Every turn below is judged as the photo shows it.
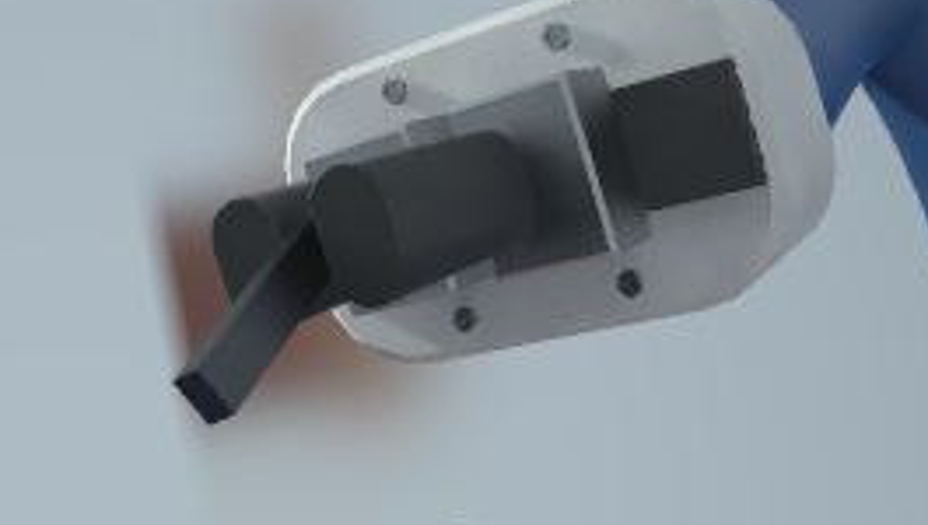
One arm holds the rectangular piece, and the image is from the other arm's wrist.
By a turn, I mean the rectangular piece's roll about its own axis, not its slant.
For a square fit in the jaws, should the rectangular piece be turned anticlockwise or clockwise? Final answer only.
clockwise
